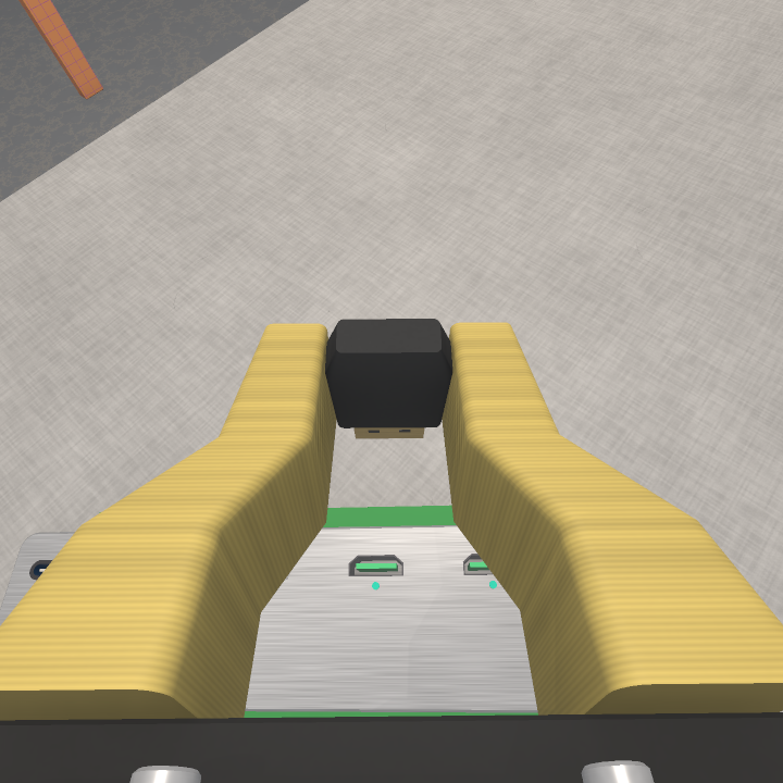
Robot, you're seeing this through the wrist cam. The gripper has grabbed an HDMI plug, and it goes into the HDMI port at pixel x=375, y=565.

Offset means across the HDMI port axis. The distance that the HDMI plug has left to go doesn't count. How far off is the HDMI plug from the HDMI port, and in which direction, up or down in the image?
21.8 mm up
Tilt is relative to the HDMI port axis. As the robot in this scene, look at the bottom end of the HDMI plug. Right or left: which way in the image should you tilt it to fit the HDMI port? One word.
right
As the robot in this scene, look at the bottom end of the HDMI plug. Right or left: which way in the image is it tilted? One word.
left
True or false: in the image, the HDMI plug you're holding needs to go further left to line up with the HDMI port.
True
